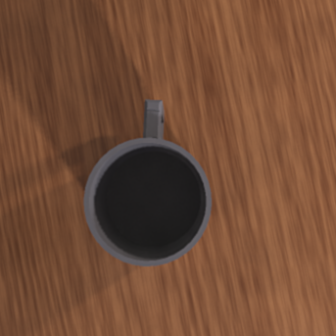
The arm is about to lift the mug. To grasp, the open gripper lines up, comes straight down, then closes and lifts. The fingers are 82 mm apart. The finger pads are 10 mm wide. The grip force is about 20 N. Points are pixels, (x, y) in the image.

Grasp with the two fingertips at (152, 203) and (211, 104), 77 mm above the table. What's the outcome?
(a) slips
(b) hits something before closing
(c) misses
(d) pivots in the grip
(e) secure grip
e
